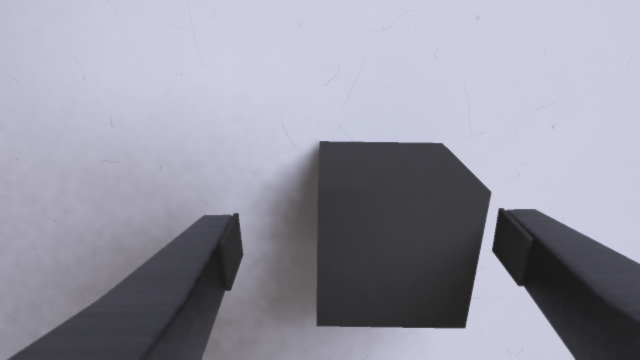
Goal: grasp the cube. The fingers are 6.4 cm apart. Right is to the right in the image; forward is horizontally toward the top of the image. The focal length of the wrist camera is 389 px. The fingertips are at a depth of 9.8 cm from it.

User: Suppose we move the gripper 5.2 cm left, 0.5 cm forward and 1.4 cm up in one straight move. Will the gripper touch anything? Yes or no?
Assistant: Yes
